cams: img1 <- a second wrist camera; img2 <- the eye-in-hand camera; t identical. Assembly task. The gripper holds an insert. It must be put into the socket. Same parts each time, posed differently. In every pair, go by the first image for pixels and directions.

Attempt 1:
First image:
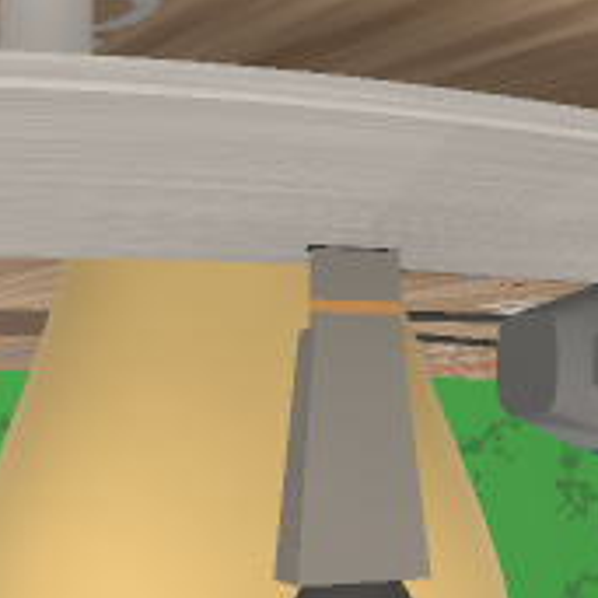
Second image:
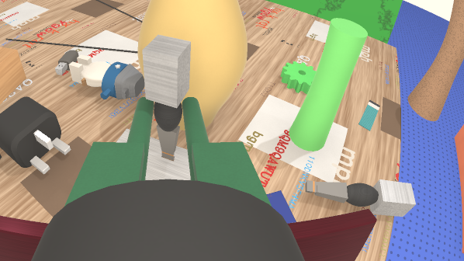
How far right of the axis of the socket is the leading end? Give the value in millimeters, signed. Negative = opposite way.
0
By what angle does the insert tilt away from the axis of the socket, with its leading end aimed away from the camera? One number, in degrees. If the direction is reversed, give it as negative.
0
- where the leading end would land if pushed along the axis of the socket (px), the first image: (349, 250)
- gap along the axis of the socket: 0 mm

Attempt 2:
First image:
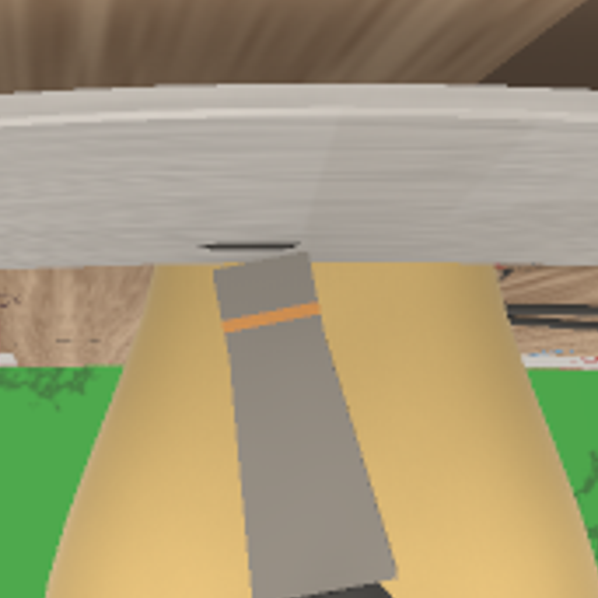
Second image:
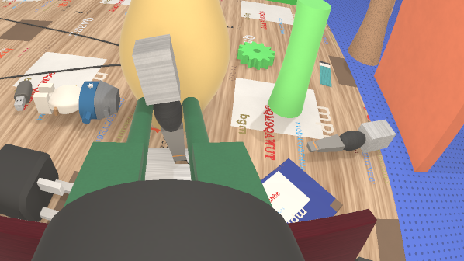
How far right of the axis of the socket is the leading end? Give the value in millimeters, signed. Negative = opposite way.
1
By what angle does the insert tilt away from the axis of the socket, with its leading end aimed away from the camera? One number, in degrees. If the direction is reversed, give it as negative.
-3
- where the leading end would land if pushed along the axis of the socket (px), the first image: (261, 248)
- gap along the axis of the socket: 1 mm

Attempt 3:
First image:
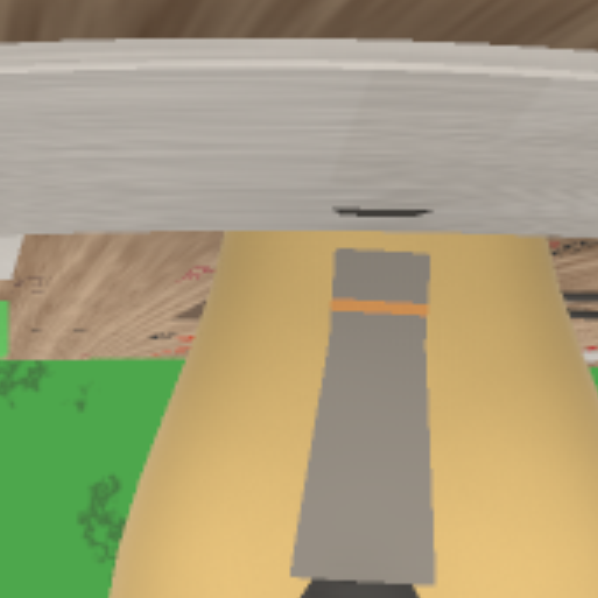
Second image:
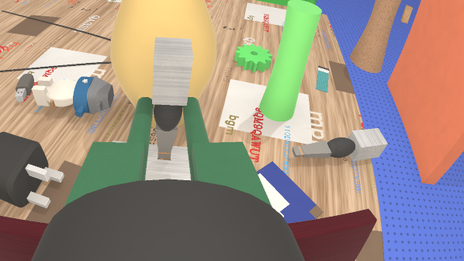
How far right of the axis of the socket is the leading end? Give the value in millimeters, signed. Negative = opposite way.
0
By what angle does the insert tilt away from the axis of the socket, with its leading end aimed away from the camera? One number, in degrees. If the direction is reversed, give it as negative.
1
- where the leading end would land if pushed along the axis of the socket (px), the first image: (382, 209)
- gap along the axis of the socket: 4 mm
